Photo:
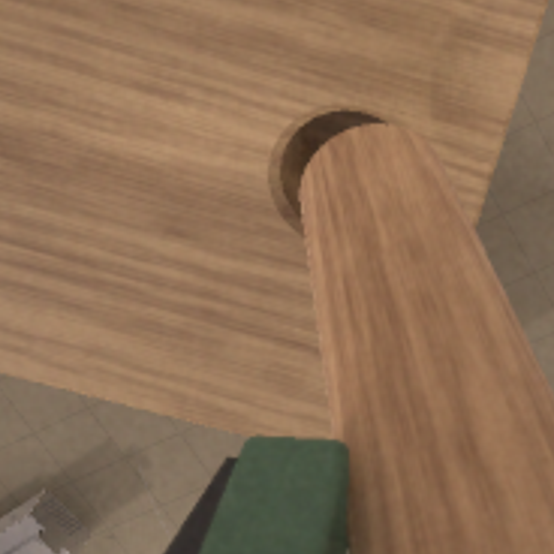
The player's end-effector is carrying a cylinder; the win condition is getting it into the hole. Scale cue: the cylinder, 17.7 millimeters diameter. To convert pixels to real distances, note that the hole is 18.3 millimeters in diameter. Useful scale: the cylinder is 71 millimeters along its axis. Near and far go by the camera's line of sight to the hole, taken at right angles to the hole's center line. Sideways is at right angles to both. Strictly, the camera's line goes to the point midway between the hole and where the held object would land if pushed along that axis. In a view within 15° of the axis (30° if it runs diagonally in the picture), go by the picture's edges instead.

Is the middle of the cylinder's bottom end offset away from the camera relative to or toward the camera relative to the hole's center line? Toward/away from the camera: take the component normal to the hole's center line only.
toward

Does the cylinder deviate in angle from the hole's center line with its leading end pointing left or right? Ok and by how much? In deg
left, 16°

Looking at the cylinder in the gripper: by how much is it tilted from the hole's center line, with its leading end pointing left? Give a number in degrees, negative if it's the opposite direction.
16
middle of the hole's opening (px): (347,179)
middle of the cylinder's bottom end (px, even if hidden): (373,188)
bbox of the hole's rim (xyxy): [278, 113, 416, 243]
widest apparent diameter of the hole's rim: 140 px
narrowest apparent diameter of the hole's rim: 128 px
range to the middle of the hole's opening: 12.3 cm
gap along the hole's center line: 0.0089 m
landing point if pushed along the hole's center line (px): (382,162)
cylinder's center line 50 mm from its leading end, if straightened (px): (282,455)
